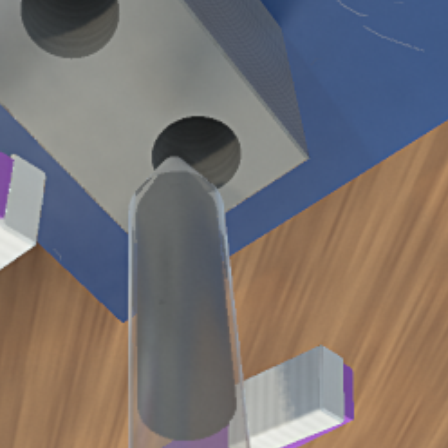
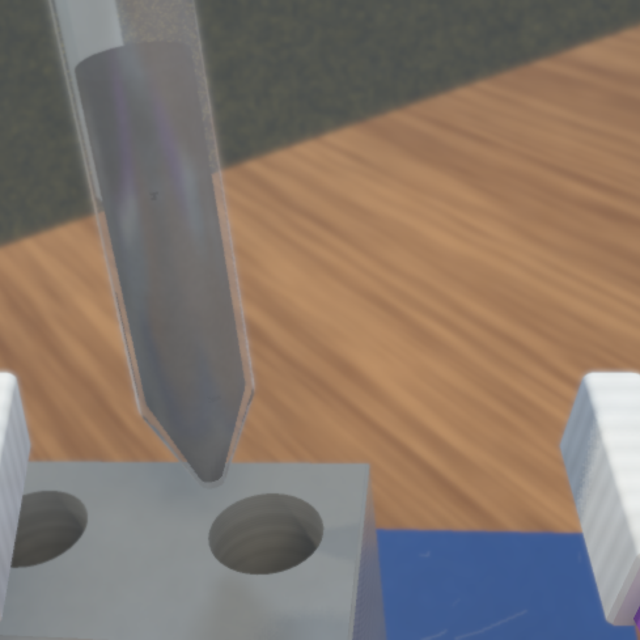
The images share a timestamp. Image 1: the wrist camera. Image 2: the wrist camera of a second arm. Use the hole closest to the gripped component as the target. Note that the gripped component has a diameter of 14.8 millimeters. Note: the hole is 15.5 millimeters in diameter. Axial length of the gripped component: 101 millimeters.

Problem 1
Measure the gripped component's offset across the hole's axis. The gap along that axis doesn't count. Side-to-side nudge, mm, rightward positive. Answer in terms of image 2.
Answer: 5.8 mm

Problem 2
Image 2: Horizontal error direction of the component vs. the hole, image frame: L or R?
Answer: L

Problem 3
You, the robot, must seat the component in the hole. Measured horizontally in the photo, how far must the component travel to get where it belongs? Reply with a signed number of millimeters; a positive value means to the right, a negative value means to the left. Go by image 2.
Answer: +5.8 mm

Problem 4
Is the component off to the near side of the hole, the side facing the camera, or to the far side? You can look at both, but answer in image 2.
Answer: far

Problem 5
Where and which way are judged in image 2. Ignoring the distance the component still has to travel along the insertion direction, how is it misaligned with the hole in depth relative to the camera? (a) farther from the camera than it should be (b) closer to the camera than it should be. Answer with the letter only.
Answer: a

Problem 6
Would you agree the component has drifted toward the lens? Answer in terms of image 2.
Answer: No
